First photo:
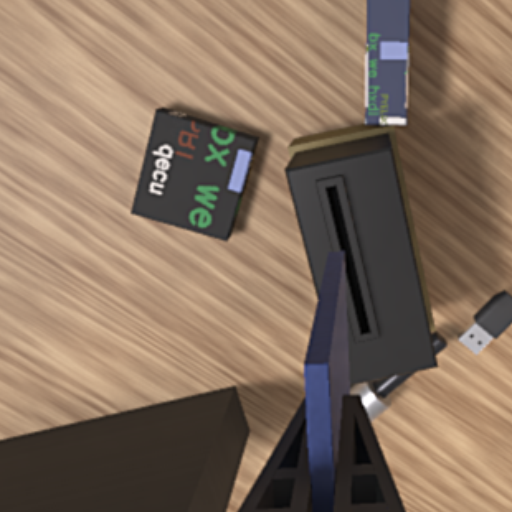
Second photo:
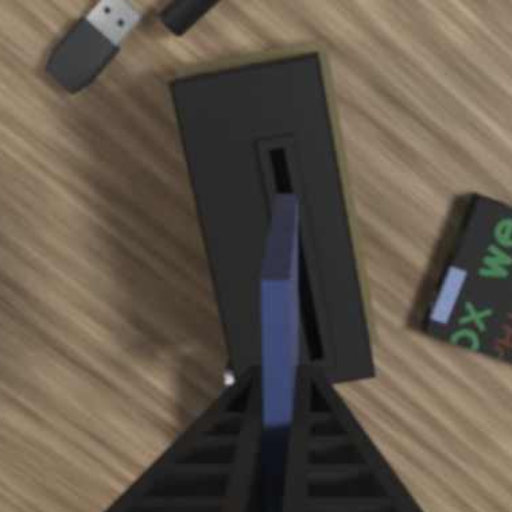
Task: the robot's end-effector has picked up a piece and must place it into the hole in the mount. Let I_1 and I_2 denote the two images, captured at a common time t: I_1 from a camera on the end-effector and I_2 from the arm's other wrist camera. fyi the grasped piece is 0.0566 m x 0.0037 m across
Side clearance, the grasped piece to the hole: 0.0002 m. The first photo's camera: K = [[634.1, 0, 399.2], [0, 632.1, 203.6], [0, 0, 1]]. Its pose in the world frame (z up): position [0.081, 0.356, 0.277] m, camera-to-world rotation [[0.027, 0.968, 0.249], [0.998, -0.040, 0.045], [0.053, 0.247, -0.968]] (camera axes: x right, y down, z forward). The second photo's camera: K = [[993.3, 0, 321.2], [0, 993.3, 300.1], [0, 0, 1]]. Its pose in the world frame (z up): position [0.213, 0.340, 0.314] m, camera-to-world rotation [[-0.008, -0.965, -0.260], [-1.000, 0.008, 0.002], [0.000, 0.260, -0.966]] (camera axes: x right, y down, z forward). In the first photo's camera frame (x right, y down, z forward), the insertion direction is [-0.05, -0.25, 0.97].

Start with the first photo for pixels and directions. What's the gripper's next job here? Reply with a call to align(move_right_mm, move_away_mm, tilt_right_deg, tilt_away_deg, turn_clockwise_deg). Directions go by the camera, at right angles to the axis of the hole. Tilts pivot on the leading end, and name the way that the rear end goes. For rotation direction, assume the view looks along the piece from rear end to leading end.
align(0.1, 0.1, 1, 2, -10)
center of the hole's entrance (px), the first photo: (348, 262)
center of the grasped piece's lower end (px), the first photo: (341, 362)
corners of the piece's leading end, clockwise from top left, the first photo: (328, 251), (344, 251), (353, 464), (338, 465)
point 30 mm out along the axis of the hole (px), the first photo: (346, 295)
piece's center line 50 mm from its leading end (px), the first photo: (328, 500)
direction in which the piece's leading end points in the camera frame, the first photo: [-0.05, -0.22, 0.98]
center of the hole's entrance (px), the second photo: (297, 257)
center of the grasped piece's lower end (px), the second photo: (288, 342)
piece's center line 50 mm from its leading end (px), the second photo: (279, 461)
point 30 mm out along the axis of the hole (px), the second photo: (294, 286)
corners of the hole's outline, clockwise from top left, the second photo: (268, 149), (284, 146), (324, 359), (309, 361)
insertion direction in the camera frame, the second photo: [0.00, -0.26, 0.97]
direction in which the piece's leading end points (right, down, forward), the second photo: [-0.01, -0.29, 0.96]
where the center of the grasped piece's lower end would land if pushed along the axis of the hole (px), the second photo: (297, 257)
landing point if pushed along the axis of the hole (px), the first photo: (348, 262)
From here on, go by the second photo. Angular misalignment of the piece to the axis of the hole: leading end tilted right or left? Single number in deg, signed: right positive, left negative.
0
